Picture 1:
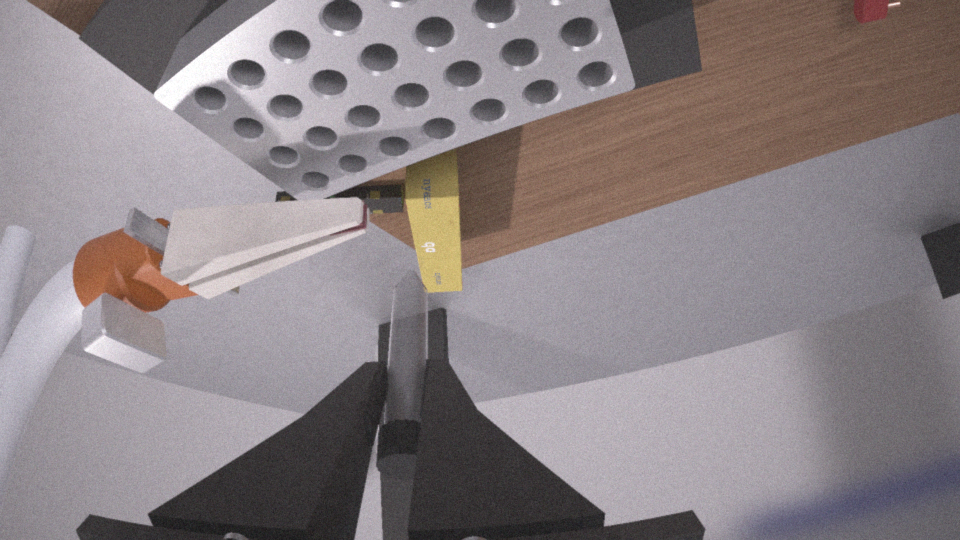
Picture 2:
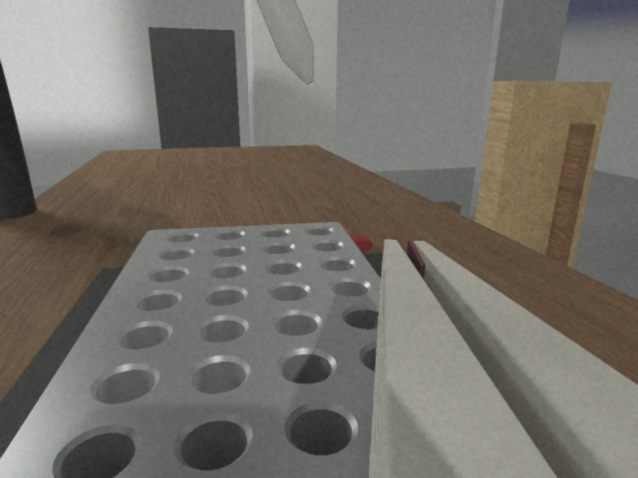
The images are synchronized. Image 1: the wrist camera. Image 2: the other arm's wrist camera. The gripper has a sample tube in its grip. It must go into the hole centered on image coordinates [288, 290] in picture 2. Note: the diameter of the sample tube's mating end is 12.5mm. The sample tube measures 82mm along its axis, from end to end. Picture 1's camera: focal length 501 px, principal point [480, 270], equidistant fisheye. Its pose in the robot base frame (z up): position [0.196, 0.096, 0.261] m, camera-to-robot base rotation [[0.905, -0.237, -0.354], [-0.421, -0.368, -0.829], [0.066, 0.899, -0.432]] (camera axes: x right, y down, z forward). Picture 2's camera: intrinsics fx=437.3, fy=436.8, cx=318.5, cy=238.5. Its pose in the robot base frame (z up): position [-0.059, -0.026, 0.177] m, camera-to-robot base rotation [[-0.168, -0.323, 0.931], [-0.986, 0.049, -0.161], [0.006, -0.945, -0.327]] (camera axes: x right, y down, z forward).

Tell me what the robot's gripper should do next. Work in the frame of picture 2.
Swing the sample tube's tail end 23° to the right and 9° nearer to the camera, pivoting on its tip. Shift the sample tube 0.0090 m to the left and 0.0035 m further from the camera. Then push it straight in.
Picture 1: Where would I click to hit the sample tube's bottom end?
[411, 273]
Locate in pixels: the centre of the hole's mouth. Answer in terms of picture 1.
[411, 97]
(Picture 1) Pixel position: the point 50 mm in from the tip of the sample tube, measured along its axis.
[407, 376]
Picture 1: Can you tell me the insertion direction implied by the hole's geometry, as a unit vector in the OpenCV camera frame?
[-0.07, -0.90, 0.43]
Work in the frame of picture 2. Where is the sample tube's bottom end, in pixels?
[310, 82]
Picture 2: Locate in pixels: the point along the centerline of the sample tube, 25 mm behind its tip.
[281, 13]
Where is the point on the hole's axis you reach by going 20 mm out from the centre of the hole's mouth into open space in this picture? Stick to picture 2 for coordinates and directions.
[287, 246]
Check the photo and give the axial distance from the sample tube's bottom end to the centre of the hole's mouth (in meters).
0.0836 m
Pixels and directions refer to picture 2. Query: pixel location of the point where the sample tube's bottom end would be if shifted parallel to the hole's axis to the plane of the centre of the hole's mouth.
[310, 294]
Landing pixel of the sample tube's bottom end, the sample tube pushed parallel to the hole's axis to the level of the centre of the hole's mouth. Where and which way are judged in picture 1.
[412, 112]
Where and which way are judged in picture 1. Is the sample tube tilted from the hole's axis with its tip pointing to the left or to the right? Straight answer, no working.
right
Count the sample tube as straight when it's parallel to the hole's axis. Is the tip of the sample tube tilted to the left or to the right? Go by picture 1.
The tip is tilted to the right.
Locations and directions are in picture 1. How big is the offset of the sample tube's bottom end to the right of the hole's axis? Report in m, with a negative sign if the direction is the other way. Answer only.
0.0006
